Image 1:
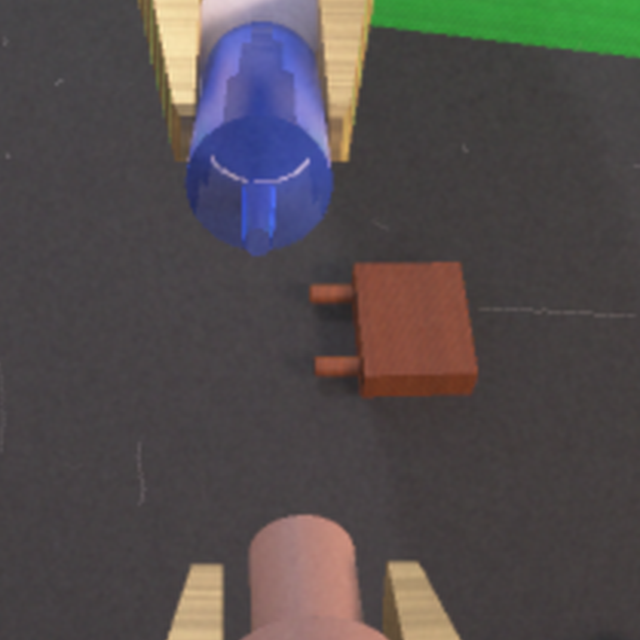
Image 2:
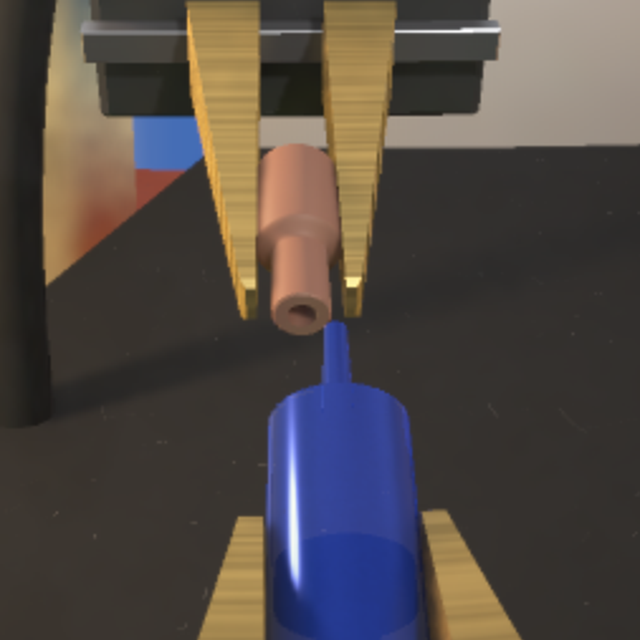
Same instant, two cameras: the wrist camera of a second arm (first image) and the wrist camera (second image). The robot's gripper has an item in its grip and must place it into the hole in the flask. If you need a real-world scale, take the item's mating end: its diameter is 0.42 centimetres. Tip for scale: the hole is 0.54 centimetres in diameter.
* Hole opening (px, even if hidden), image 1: (301, 551)
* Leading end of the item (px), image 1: (257, 242)
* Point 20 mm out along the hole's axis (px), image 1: (292, 441)
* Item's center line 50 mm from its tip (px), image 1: (260, 105)
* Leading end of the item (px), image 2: (335, 329)
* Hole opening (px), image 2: (301, 315)
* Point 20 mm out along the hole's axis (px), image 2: (305, 399)
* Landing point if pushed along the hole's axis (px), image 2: (326, 215)
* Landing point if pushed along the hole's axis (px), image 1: (263, 369)
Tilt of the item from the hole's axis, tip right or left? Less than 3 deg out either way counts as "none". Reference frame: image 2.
none
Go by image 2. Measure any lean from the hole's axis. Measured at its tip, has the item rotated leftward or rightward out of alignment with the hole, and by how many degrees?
Rightward, 1.8°
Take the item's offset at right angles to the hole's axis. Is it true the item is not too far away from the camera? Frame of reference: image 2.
Yes
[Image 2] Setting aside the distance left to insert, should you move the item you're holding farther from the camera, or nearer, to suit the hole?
Farther
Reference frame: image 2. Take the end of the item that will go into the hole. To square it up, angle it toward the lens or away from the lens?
Away from the lens
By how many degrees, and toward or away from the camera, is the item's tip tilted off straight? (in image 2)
2.6 degrees, toward the camera.
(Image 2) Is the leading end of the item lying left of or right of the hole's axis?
Right
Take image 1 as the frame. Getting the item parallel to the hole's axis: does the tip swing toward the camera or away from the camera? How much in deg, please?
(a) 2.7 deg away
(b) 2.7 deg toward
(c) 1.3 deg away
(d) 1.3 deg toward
a
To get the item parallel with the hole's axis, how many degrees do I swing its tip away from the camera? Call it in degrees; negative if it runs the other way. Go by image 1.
2.7
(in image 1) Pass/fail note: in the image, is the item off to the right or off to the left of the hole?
Off to the left
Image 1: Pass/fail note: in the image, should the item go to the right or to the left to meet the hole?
To the right
